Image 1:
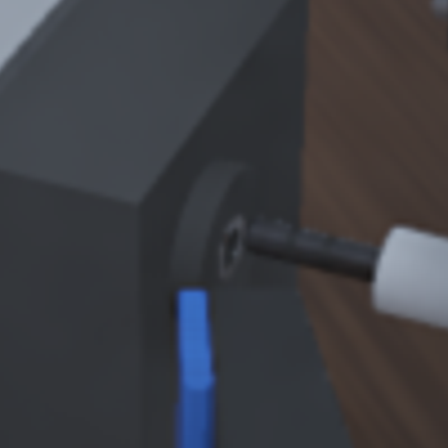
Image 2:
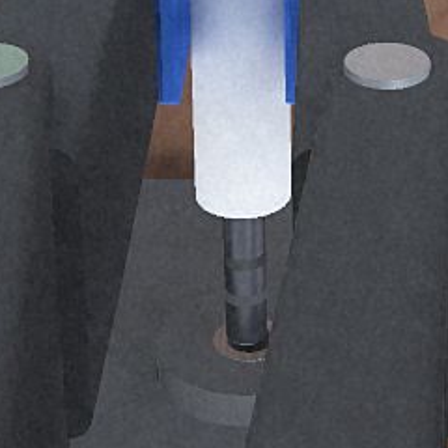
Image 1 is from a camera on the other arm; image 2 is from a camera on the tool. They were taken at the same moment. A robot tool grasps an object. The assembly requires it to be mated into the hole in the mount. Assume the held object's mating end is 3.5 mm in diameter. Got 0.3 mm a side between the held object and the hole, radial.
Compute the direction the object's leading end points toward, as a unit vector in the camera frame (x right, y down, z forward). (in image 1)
[-0.92, -0.26, 0.30]

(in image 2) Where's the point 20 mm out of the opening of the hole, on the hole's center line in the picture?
(246, 134)

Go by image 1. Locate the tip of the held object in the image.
(248, 233)

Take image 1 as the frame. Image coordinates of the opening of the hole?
(231, 248)

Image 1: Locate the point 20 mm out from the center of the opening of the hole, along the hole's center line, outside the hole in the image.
(429, 299)

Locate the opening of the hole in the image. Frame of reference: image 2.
(250, 339)

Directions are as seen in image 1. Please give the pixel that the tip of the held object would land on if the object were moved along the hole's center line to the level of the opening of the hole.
(232, 229)

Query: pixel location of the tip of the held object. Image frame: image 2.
(246, 337)

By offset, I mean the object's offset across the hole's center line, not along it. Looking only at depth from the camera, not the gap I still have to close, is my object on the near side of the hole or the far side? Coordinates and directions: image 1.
It's on the near side.

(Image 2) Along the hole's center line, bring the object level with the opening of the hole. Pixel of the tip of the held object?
(246, 353)

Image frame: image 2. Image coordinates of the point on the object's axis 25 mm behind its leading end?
(240, 74)

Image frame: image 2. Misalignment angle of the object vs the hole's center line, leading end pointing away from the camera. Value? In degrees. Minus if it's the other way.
0

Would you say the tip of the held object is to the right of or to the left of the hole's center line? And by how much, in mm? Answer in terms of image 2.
0 mm

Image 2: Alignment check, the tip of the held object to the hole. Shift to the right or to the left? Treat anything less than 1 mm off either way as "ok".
ok
